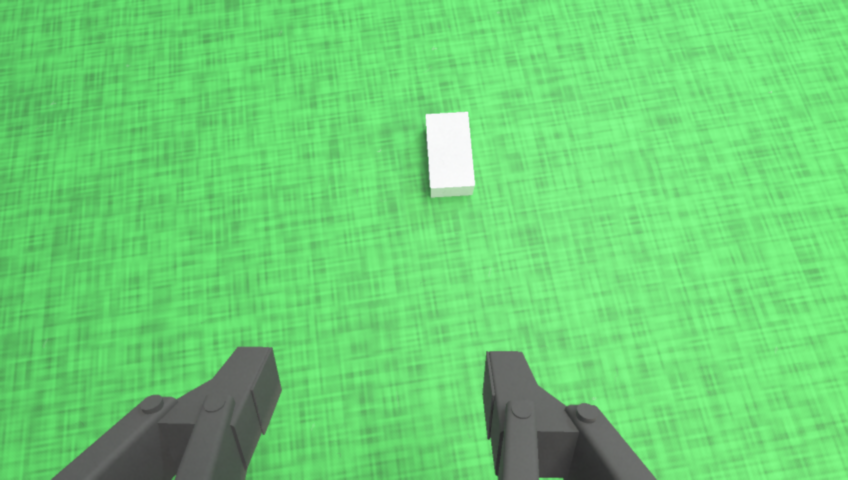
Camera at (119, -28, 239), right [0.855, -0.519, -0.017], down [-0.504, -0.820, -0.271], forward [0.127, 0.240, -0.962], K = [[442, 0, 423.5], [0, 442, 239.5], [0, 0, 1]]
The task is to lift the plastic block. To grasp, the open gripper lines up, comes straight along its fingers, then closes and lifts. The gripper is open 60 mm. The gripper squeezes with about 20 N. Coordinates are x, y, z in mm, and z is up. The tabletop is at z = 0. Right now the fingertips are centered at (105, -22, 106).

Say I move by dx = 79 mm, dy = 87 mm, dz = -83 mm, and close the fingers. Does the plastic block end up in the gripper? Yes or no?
No

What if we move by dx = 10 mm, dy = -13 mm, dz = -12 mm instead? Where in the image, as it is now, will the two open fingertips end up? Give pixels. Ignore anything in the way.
(338, 388) and (530, 392)
